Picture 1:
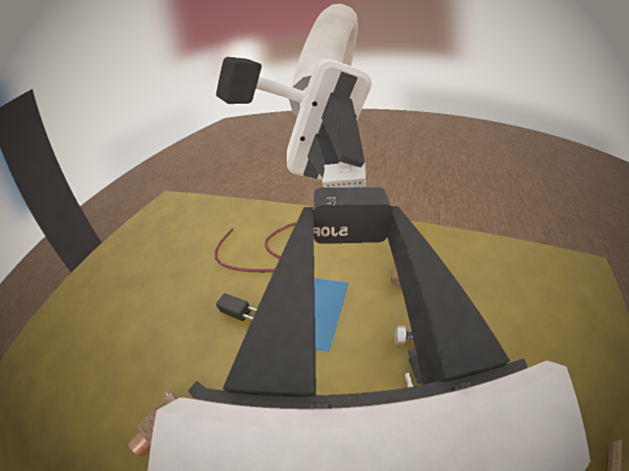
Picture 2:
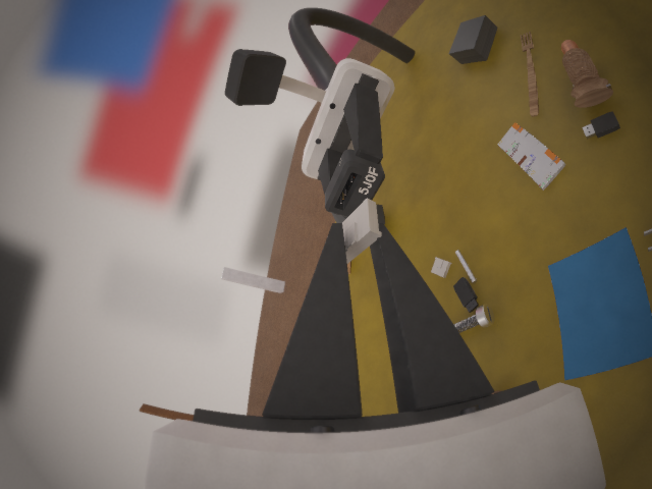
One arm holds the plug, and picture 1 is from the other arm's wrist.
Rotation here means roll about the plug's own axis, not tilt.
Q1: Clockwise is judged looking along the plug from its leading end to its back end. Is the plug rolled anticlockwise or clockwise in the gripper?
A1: anticlockwise
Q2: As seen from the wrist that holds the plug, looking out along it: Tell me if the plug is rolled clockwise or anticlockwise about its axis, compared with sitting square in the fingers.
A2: clockwise
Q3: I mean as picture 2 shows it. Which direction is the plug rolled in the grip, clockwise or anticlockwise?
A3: clockwise
